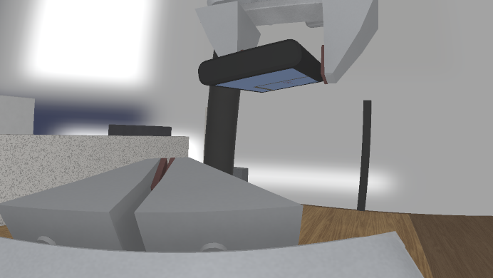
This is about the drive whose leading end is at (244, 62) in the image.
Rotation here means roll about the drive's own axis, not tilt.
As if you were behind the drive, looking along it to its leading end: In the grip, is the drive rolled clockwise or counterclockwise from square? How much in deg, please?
10° clockwise
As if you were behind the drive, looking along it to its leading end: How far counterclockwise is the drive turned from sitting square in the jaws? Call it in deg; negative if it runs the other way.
-10
